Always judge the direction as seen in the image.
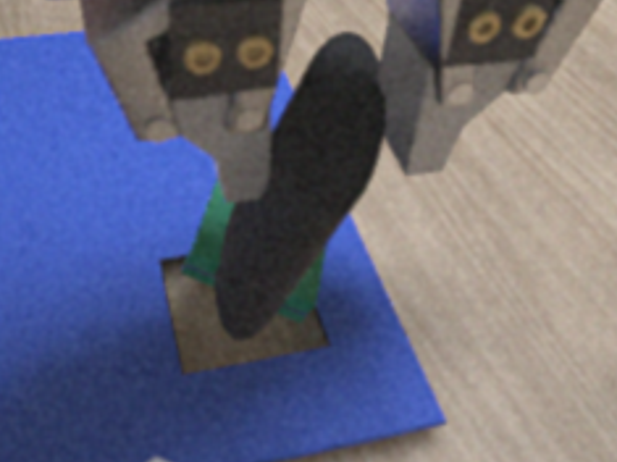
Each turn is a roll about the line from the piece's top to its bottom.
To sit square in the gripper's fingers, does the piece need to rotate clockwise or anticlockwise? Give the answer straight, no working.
Anticlockwise

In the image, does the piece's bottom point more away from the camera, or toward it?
Away
